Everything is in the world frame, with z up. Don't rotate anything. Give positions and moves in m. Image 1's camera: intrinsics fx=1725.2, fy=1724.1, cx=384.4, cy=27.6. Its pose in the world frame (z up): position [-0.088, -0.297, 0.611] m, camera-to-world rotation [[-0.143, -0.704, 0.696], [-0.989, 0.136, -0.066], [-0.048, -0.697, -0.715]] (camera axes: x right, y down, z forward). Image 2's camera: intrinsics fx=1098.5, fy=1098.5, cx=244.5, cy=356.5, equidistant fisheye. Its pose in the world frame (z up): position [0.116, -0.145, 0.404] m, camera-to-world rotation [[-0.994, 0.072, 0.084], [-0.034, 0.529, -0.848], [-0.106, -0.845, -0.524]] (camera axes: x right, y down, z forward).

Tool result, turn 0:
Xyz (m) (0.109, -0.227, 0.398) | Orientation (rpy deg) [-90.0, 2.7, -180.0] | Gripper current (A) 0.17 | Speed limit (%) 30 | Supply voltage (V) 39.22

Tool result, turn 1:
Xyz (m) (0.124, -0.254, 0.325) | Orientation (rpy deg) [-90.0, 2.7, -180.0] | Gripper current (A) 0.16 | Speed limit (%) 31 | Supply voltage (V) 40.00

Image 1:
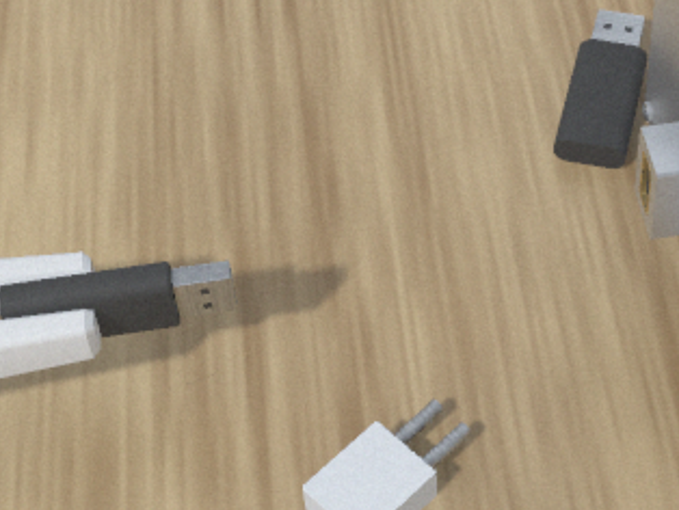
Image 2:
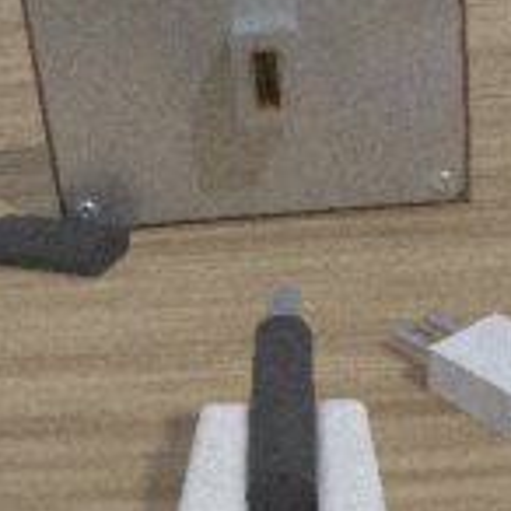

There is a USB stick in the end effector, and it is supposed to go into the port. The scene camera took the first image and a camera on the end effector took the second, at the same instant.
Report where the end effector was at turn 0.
(0.109, -0.227, 0.398)

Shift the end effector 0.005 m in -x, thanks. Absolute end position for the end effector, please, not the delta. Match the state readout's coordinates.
(0.119, -0.254, 0.325)

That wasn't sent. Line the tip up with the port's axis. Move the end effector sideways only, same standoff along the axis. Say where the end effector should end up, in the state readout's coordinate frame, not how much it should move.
(0.127, -0.254, 0.335)
